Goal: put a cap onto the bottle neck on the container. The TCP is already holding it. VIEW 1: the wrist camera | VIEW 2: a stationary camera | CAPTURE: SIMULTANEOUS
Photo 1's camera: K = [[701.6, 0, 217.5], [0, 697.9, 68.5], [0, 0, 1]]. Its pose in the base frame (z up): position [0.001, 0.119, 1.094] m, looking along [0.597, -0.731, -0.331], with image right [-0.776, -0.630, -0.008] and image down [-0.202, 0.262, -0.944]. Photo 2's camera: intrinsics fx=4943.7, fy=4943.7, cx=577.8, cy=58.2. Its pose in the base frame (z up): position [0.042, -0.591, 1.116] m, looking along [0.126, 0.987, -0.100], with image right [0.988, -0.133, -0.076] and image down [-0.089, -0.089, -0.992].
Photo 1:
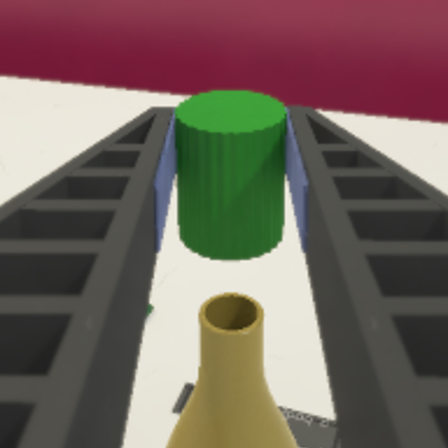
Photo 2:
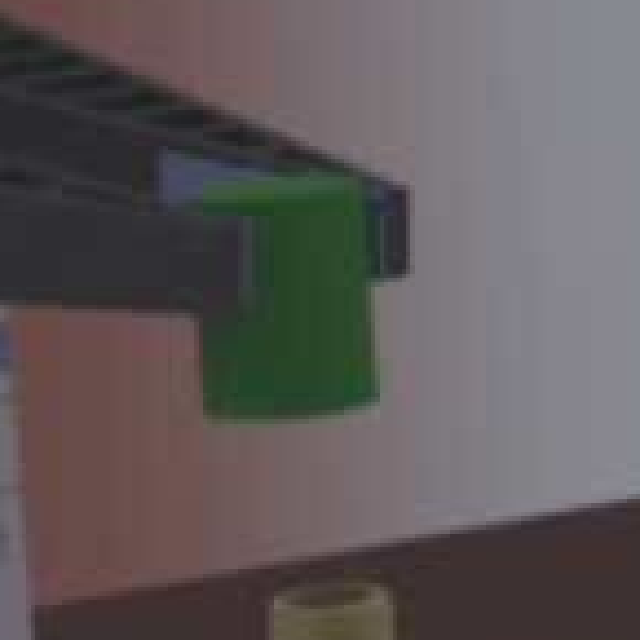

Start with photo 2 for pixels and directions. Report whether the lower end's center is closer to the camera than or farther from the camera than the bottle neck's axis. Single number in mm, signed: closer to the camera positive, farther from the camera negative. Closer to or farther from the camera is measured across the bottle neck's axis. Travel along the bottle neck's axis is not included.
-3.2
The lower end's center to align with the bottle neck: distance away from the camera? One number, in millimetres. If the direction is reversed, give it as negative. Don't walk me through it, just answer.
-3.2
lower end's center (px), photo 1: (230, 230)
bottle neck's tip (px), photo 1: (231, 312)
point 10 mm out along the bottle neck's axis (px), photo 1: (231, 275)
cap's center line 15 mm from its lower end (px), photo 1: (230, 166)
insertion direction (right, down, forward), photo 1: [0.01, 0.94, 0.33]
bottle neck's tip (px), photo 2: (329, 598)
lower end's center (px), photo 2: (291, 405)
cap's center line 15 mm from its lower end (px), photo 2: (281, 287)
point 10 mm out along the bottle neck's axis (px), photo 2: (322, 519)
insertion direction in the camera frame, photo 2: [0.08, 0.99, 0.10]
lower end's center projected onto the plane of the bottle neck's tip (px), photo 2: (306, 594)
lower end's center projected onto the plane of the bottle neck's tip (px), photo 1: (231, 324)
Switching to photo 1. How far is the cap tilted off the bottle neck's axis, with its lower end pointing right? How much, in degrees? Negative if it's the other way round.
0
